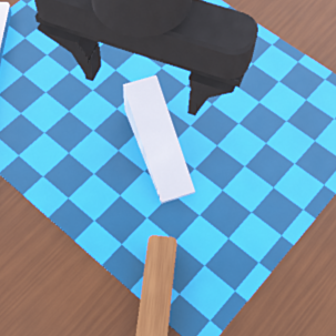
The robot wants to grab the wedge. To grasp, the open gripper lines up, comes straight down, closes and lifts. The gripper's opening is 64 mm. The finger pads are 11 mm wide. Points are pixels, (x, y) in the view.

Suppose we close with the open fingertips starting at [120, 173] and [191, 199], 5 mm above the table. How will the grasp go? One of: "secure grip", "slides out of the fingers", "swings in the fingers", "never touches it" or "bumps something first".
slides out of the fingers
